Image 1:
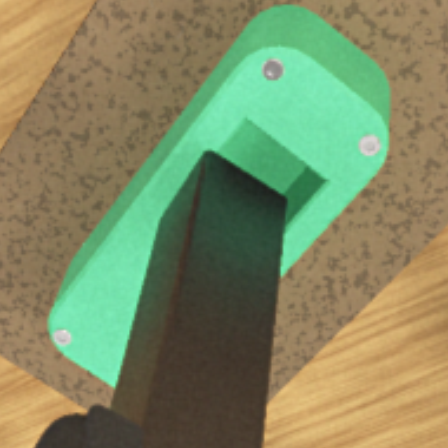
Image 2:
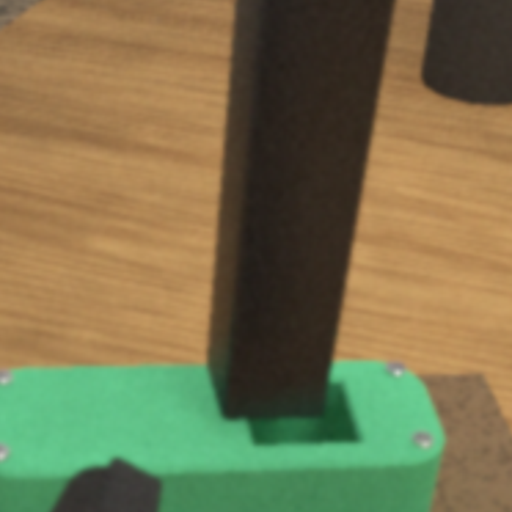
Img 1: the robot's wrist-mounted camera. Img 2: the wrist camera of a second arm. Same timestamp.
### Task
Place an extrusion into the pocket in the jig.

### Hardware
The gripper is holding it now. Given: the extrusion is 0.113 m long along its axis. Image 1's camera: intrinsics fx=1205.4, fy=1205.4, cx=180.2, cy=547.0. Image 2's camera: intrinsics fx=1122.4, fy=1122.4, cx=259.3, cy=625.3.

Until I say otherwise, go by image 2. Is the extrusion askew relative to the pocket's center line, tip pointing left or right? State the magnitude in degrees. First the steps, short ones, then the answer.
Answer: Tip at [264, 388]
50 mm back along its center line: [296, 127]
If it were straight, that would be at [283, 126]
The difference has a component of 13.5 px right
At about 6.18 px/mm, that's 13.5 / 6.18 = 2.2 mm
Its tail end leans asin(2.2 / 50) = 3° that way, so its tip points left
=> 3 degrees left

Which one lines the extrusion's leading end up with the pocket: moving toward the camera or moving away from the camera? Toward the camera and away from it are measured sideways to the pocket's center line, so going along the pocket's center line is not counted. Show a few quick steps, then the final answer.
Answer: Image 2: tip at [264, 388], pocket at [298, 410]
Image 1: tip at [222, 211], pocket at [255, 189]
Let g be the gap along the axis, d the offset away from image 2's camera, and s the offset to the right in image 2
s ≈ -7.1 mm
In image 2 it looks 3.4 mm out along the axis: 0.82 g + 0.57 d + 0.01 s = 3.4
In image 1 it looks 5.6 mm out along the axis: 0.47 g - 0.54 d - 0.7 s = 5.6
Solving: g = 3.1 mm, d = 1.6 mm
=> toward

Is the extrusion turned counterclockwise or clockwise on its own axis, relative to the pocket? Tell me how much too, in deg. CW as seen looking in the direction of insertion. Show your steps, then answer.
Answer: Across its tip, its midline runs from [213, 390] to [313, 387]
Matched to the pocket, that would run from [212, 387] to [314, 389]
So it's rolled about 4° counterclockwise
=> 4 degrees counterclockwise

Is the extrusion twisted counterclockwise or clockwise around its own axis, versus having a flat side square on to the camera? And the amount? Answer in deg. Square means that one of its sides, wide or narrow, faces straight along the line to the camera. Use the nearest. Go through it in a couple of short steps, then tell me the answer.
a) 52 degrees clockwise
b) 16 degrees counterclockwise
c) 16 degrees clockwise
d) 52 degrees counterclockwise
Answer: Across its tip, its midline runs from [213, 390] to [313, 387]
Square to the camera, that would run from [212, 381] to [315, 395]
So it's rolled about 16° counterclockwise
=> b
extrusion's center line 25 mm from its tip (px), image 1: [211, 273]
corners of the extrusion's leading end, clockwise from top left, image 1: [207, 146], [290, 199], [237, 272], [156, 223]
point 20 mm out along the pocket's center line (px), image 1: [245, 239]
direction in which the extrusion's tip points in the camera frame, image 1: [0.11, -0.67, 0.73]
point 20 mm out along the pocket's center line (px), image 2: [308, 318]
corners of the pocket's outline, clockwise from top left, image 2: [240, 381], [341, 379], [360, 440], [253, 443]
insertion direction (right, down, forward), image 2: [-0.06, 0.70, 0.71]
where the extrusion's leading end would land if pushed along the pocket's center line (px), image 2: [263, 402]
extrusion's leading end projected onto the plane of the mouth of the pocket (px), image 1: [224, 204]
